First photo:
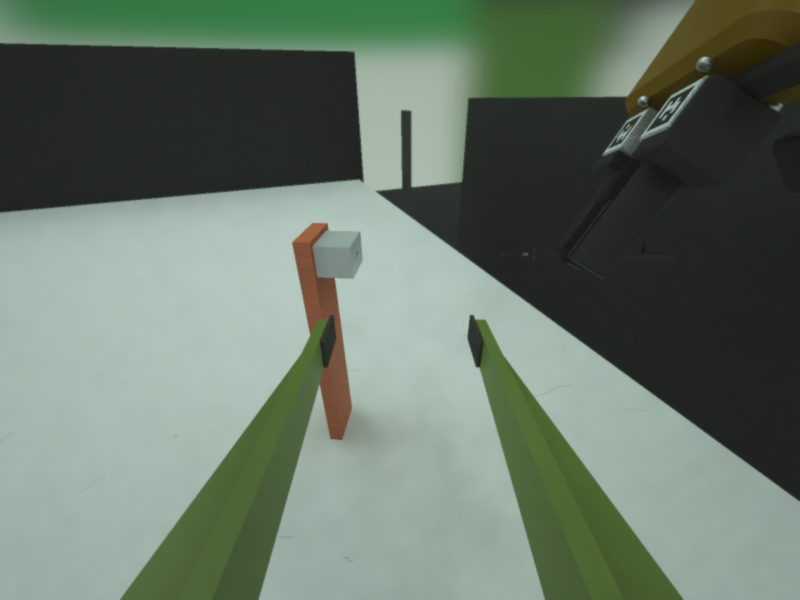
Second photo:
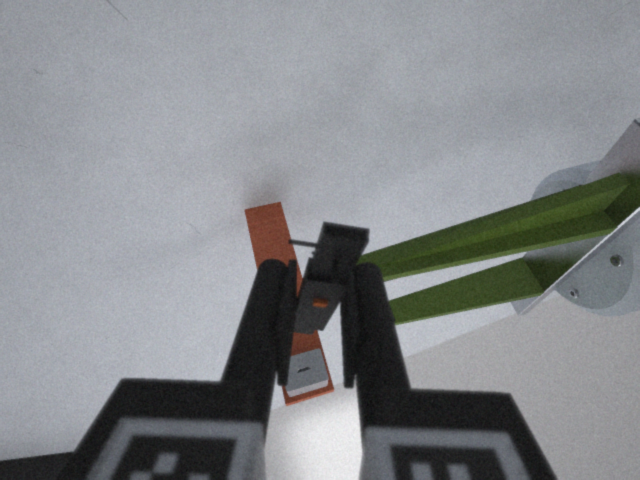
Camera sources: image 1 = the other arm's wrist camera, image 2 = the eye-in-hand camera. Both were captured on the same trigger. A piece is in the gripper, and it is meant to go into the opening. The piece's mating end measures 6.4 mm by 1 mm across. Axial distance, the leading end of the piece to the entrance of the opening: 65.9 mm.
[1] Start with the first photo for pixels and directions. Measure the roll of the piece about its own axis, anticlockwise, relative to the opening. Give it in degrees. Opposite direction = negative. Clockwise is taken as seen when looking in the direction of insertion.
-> -20
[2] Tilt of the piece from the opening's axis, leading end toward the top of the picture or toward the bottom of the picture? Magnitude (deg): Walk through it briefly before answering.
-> Leading end at [502, 254]
50 mm back along its center line: [632, 256]
If it were straight, that would be at [623, 257]
The difference has a component of 1.1 px toward the top of the picture
At about 2.47 px/mm, that's 1.1 / 2.47 = 0.4 mm
Its tail end leans asin(0.4 / 50) = 0° that way
=> 0°
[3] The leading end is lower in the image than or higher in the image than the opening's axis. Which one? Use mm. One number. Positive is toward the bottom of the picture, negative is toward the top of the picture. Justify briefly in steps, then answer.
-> Leading end at [502, 254], opening at [356, 254]
Gap along the axis ≈ 65.9 mm
Pushed straight in, it lands at [355, 249]
Its miss has a component of 4.6 px toward the top of the picture
Scale that way ≈ 2.19 px/mm
Offset = 4.6 / 2.19 = 2.1 mm
=> -2.1
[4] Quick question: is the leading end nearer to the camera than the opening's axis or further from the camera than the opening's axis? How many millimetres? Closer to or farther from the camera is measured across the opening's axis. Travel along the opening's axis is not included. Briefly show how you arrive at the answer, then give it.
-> The first photo: leading end at [502, 254], opening at [356, 254]
The second photo: leading end at [303, 332], opening at [303, 369]
Let g be the gap along the axis, d the offset away from the first photo's camera, and s the offset downward in the first photo
s ≈ -2.1 mm
In the first photo it looks 63.5 mm out along the axis: 0.97 g + 0.24 d = 63.5
In the second photo it looks 1.7 mm across the axis (right is positive): -0.95 d + 0.32 s = 1.7
Solving: g = 66.1 mm, d = -2.5 mm
=> Nearer, 2.5 mm
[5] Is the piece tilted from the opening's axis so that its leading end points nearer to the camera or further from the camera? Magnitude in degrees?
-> Further, 9°
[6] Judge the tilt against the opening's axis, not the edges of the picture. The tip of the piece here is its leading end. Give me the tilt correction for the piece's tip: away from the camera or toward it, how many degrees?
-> Toward the camera, 9°
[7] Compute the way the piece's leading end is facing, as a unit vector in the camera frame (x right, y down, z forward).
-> [-0.96, -0.06, 0.26]
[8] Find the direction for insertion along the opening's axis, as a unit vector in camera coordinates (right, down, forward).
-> [-0.99, -0.04, 0.10]
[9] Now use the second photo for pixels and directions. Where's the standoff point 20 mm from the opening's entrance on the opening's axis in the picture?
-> [302, 359]
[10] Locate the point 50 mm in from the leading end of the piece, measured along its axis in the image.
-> [332, 263]
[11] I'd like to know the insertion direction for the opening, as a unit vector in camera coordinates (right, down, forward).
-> [0.00, 0.54, 0.84]
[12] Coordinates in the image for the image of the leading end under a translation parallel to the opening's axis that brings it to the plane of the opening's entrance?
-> [308, 374]
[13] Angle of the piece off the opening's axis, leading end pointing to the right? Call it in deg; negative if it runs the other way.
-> -9
